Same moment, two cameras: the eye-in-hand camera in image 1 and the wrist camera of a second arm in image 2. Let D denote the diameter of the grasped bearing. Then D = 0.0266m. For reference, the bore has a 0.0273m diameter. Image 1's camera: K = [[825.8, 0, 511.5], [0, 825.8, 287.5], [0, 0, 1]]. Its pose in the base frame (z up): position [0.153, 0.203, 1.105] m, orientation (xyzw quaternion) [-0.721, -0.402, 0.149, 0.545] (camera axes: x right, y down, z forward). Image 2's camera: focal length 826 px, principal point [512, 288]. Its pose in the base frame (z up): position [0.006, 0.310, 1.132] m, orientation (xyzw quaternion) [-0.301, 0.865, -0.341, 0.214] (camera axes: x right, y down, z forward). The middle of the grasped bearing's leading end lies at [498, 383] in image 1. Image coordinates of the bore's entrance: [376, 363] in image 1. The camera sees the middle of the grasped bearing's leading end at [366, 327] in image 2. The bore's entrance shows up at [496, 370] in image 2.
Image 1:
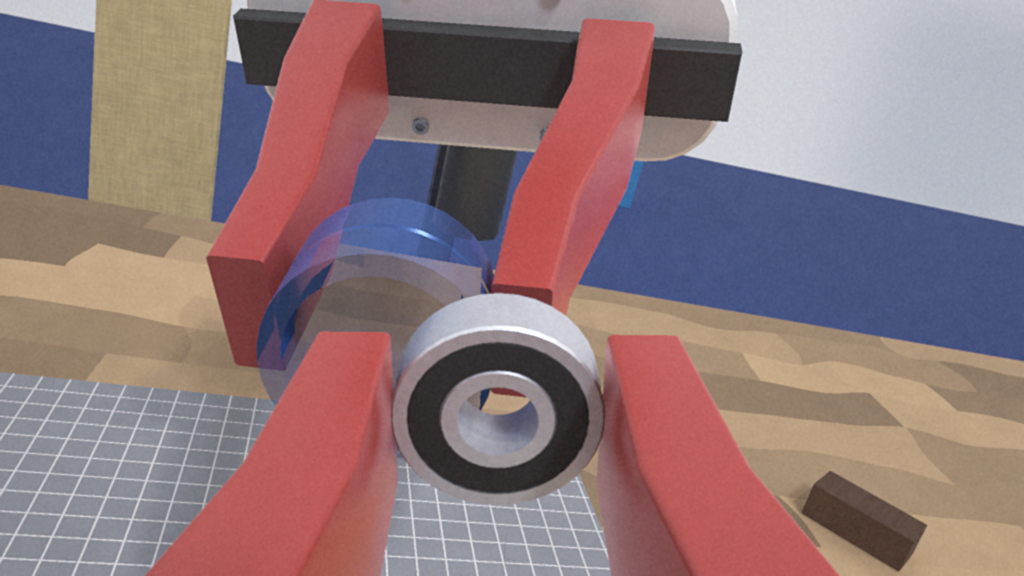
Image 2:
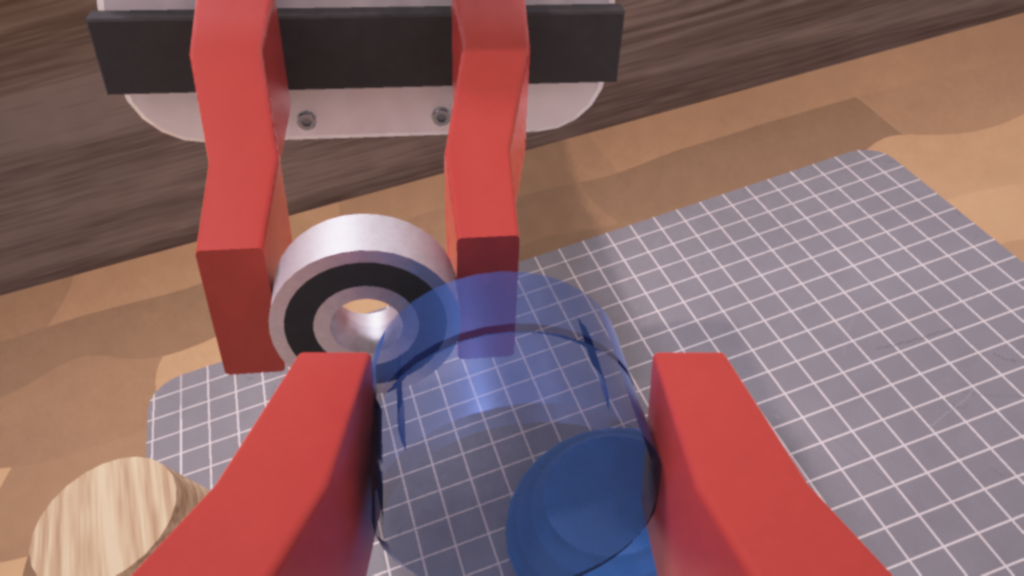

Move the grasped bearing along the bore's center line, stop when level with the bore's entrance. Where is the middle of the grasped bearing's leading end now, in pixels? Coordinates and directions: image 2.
[366, 368]
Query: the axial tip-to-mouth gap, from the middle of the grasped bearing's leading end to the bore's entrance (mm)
8.4
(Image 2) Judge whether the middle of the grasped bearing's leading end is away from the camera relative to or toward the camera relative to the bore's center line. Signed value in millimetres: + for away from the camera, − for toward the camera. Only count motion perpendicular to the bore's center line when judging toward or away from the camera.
-2.7
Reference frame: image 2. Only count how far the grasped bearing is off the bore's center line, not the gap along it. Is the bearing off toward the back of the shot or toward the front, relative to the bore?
Toward the front
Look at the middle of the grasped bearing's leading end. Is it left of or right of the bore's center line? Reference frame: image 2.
Left
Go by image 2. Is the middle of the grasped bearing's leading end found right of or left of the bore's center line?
Left
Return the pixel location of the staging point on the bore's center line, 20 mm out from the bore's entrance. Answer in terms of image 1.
[353, 447]
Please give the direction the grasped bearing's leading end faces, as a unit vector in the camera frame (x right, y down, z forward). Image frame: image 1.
[-0.01, -0.43, 0.90]
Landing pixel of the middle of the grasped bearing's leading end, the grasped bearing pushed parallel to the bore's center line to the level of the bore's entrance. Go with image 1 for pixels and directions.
[498, 351]
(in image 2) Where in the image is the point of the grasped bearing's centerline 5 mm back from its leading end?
[366, 304]
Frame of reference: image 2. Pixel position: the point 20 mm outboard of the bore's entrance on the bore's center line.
[481, 281]
